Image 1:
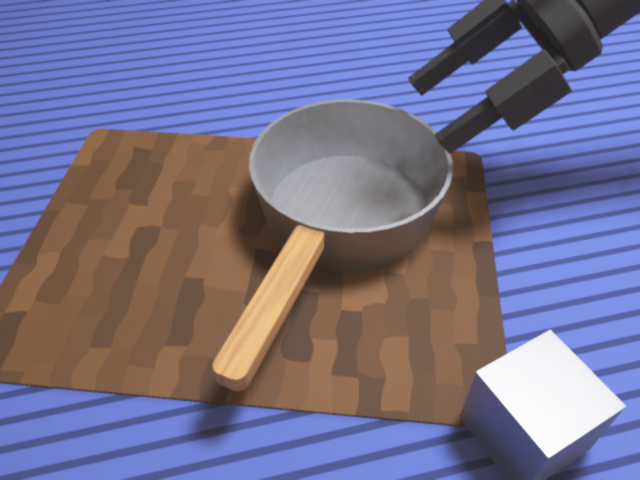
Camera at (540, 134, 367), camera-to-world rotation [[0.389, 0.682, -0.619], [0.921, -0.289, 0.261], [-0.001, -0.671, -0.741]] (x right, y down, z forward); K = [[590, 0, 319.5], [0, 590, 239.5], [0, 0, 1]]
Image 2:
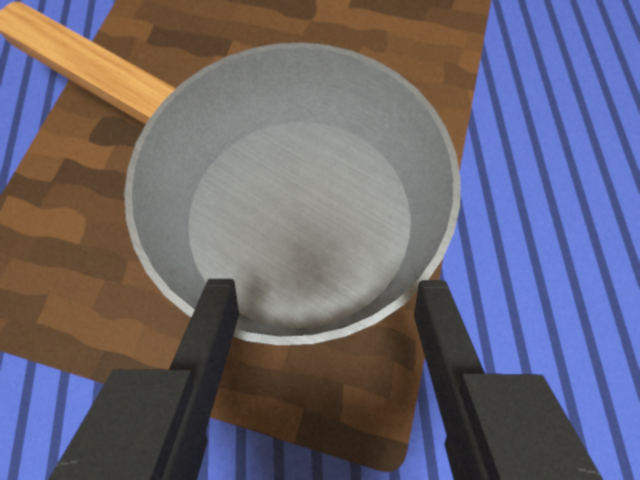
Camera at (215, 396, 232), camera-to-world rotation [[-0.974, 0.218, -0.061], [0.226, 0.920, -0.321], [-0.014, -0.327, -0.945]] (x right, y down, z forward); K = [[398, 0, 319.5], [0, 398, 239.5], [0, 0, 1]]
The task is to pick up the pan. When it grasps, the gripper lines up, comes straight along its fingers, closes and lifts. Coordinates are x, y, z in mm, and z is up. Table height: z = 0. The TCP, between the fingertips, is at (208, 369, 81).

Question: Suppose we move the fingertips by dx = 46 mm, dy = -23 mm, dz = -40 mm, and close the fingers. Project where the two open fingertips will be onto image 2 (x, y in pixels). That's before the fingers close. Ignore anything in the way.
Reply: (153, 289) and (292, 290)

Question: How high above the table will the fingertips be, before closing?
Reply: 41 mm

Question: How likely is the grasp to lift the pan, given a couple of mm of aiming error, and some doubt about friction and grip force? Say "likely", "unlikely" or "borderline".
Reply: unlikely

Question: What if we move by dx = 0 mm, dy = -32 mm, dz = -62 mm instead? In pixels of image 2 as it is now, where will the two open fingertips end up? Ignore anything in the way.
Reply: (251, 262) and (374, 263)

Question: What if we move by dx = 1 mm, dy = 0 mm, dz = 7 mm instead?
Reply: (229, 294) and (417, 296)

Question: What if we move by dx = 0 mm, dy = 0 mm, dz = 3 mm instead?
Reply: (235, 296) and (417, 298)

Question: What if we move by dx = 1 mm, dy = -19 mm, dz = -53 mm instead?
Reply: (251, 281) and (381, 283)

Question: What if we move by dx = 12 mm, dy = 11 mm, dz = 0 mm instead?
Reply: (210, 334) and (394, 336)

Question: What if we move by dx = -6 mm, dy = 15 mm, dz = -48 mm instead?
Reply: (275, 343) and (416, 345)

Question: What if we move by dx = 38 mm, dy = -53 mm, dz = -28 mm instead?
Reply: (154, 221) and (294, 222)
